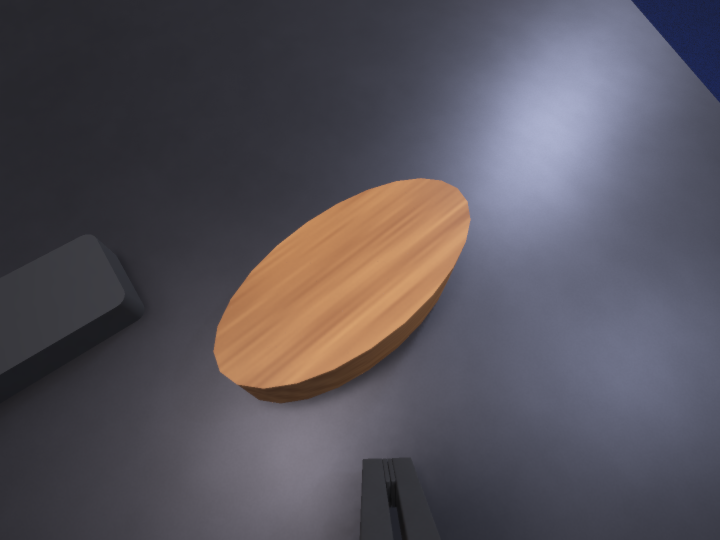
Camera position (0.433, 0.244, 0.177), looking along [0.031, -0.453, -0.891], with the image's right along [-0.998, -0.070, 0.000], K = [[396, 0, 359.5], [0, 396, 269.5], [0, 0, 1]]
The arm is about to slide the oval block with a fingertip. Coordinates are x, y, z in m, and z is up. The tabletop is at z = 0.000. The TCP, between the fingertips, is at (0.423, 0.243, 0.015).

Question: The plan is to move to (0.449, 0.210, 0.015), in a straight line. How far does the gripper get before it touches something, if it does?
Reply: About 0.031 m

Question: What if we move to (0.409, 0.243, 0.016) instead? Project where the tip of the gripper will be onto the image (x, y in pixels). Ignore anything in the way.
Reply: (426, 473)

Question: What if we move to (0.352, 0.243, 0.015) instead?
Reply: (584, 486)
